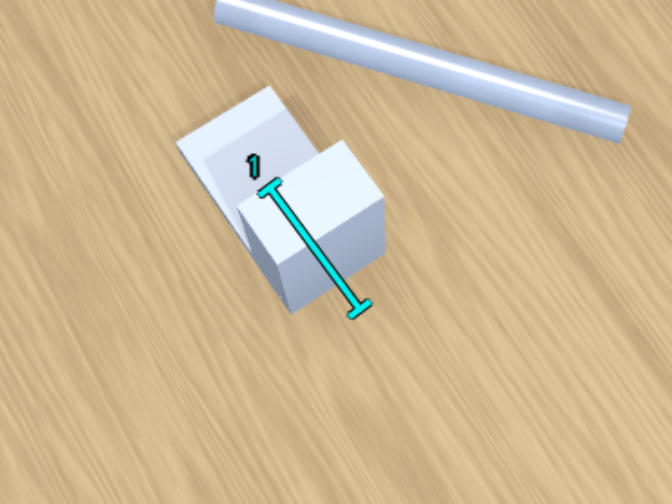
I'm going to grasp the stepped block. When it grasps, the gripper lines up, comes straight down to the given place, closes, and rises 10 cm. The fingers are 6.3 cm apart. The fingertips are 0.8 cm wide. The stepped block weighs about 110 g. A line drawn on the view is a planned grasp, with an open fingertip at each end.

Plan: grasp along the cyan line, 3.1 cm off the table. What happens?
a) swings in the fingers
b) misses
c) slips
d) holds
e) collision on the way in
d
